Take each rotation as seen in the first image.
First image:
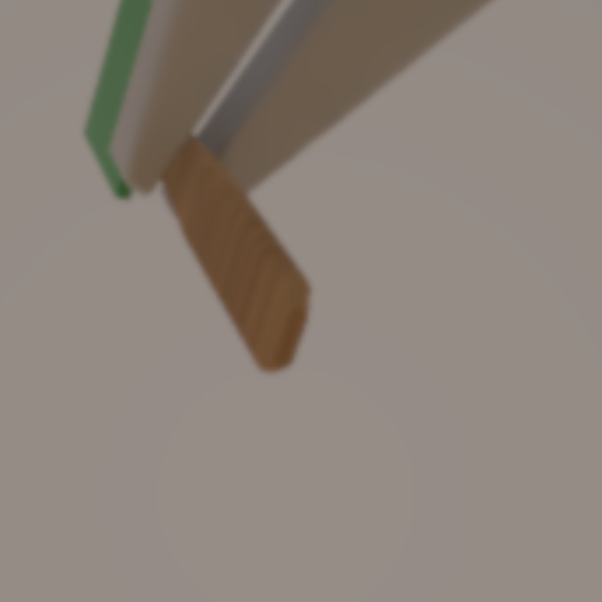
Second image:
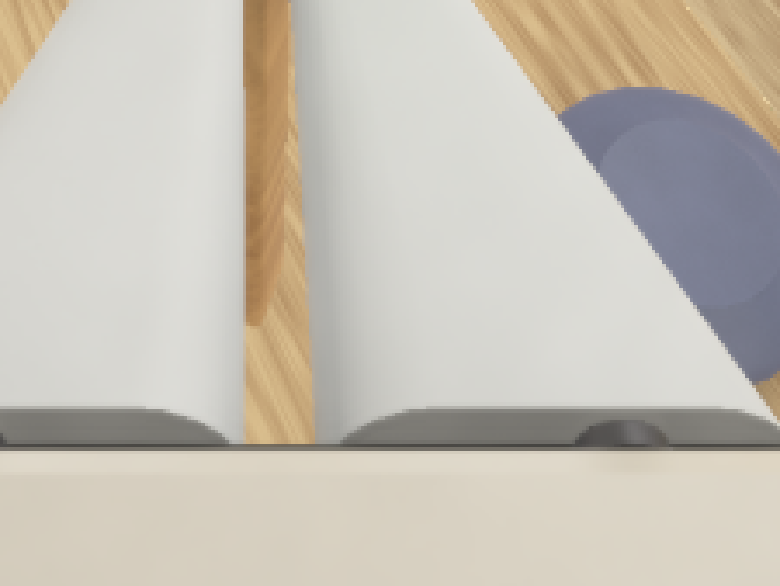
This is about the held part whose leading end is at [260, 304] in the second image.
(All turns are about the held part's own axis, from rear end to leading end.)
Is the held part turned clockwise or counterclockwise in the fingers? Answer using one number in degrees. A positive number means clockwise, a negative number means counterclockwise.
-18
